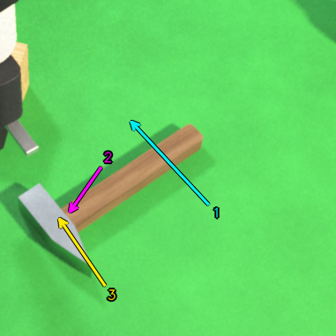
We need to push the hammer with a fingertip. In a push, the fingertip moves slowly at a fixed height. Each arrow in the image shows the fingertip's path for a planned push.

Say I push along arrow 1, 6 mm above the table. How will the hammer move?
It slides, and turns counterclockwise by about 30° (seen from above).
